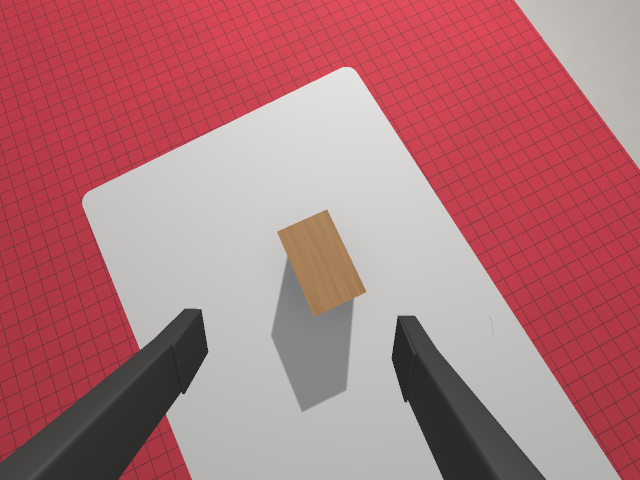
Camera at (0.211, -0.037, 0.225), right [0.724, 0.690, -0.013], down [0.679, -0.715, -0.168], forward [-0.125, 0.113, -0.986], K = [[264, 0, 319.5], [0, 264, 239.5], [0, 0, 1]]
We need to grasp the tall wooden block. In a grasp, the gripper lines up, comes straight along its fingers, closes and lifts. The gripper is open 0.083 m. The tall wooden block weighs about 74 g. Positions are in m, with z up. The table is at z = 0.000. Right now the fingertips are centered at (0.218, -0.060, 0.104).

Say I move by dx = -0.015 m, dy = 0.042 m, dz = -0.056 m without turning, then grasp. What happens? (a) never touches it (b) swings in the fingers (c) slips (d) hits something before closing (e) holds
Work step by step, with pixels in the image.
Open fingertips: (272, 254) and (396, 258)
Their height above the table: 0.048 m
Way in: clear.
The fingers overlap it by 0.023 m from their tips.
Width at the pads: 0.036 m
Once gripped, the pads press on it head-on.
Weight: about 74 g
Center of mass: (321, 264)
The pads can hold that.
Answer: e

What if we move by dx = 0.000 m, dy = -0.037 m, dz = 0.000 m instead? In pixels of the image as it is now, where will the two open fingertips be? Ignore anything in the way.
(140, 396) and (336, 404)

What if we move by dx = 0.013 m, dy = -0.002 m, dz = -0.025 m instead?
(240, 343) and (398, 348)
